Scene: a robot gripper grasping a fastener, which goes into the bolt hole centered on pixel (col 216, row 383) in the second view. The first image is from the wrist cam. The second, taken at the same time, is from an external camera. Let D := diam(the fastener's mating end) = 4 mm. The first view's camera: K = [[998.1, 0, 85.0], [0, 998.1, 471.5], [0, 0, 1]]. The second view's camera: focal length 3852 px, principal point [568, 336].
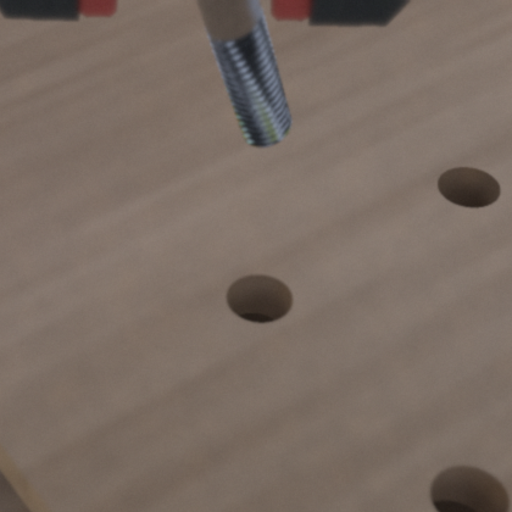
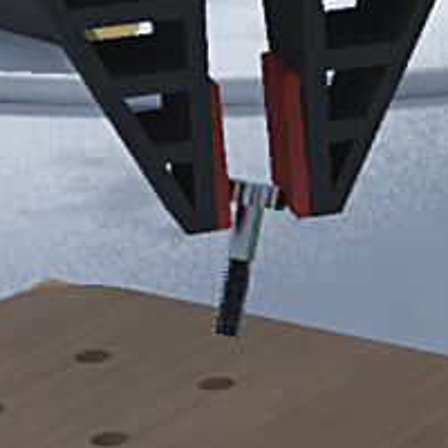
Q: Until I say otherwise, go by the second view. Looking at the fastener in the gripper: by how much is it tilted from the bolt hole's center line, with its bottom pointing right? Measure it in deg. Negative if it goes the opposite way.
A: -16

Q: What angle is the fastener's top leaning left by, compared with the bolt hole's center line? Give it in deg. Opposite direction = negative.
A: -16

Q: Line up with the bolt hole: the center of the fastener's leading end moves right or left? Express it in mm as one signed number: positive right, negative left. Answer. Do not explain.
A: -2

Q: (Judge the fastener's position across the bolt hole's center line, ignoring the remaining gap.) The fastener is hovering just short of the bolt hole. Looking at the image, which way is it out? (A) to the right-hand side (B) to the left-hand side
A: A

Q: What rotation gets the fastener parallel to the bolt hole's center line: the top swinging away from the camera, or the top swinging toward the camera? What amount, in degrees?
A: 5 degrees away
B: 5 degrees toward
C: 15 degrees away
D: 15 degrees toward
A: D

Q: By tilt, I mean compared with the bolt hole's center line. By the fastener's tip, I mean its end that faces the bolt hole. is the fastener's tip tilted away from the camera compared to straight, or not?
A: no

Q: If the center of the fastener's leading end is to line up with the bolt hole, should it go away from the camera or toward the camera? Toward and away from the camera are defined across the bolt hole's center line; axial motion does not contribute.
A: Away

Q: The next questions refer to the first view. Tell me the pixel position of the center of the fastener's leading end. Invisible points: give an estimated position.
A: [267, 128]

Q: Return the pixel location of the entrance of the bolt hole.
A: [259, 298]

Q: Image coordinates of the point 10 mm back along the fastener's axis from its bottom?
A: [237, 31]

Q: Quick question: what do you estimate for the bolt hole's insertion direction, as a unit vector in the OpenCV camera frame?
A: [0.04, 0.56, 0.83]

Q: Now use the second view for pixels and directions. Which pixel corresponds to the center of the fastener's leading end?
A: [225, 336]

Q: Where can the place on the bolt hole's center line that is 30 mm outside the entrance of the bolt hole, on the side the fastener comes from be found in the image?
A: [198, 185]

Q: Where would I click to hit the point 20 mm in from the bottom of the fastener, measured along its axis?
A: [252, 196]

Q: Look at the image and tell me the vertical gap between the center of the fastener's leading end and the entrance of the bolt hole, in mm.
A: 10 mm

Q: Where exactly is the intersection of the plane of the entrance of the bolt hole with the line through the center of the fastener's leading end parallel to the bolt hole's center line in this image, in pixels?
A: [231, 402]

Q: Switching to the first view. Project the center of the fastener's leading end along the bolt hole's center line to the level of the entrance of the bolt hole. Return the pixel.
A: [253, 228]

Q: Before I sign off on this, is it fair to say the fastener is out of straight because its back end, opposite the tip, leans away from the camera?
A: No

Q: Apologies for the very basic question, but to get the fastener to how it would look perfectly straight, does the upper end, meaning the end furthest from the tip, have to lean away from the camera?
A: Yes

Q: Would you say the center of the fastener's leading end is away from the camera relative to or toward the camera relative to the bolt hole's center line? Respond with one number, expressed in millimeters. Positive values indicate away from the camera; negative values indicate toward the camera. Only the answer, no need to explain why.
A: 8

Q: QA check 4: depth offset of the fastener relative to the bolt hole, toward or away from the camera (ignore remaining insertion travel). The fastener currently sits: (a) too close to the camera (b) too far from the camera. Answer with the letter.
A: b
